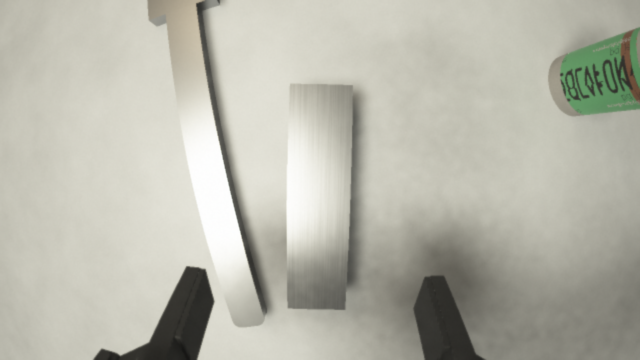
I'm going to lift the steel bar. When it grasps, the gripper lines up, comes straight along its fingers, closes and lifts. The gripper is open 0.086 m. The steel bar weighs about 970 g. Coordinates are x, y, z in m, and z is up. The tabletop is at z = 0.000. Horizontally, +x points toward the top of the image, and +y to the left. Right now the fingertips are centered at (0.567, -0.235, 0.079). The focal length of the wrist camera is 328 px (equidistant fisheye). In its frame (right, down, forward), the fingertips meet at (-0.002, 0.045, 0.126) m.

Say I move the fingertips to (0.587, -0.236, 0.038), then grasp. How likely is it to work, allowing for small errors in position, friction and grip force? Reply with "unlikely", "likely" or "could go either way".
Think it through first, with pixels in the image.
Open fingertips: (235, 218) and (401, 225)
Their height above the table: 0.038 m
Way in: clear.
Between the pads: nothing. They close 0.004 m short of it.
Answer: unlikely

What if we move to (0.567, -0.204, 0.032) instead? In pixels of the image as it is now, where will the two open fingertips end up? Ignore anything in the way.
(186, 250) and (338, 259)

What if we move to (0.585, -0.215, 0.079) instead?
(163, 241) and (373, 254)

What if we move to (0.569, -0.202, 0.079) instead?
(143, 274) and (341, 291)

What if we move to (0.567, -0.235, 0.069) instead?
(217, 276) and (411, 283)
